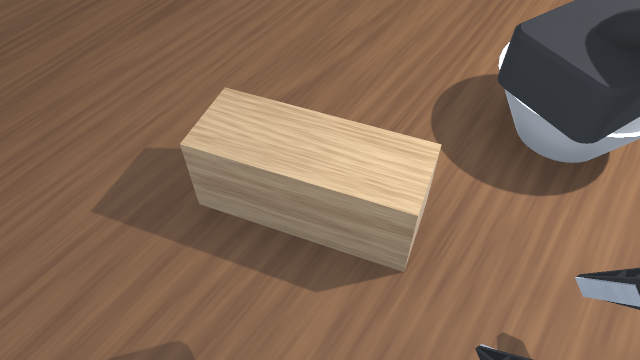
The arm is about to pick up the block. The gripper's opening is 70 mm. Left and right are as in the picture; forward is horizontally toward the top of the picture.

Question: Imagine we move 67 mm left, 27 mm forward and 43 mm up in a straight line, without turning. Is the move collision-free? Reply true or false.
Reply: true
